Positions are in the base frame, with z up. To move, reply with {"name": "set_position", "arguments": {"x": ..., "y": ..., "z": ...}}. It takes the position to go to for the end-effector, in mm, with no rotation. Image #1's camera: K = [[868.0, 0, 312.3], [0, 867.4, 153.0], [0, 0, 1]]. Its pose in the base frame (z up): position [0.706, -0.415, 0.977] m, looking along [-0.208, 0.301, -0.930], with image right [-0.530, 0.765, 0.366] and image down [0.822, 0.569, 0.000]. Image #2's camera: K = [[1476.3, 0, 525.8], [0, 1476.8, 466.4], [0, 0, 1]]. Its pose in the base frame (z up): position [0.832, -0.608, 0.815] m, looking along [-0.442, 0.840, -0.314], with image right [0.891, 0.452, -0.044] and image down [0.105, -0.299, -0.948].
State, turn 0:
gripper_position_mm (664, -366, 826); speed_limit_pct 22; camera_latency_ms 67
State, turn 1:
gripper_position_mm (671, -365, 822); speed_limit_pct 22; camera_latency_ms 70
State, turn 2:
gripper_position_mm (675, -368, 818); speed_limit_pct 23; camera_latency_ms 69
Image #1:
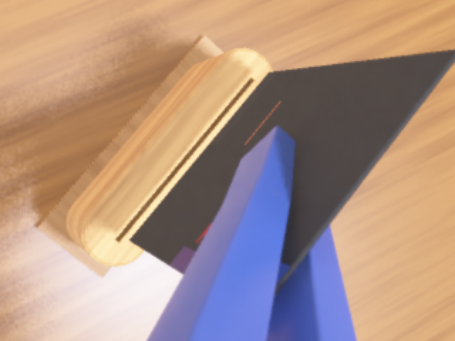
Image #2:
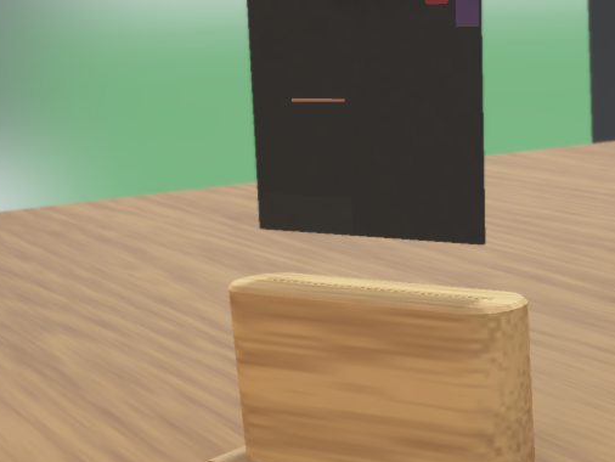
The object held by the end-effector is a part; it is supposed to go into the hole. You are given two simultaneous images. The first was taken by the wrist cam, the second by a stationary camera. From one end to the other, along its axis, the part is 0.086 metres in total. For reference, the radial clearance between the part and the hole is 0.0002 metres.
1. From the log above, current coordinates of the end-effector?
(675, -368, 818)
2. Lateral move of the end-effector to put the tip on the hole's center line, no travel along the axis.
{"name": "set_position", "arguments": {"x": 676, "y": -369, "z": 818}}
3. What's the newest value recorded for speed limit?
23%
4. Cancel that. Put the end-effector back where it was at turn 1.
{"name": "set_position", "arguments": {"x": 671, "y": -365, "z": 822}}
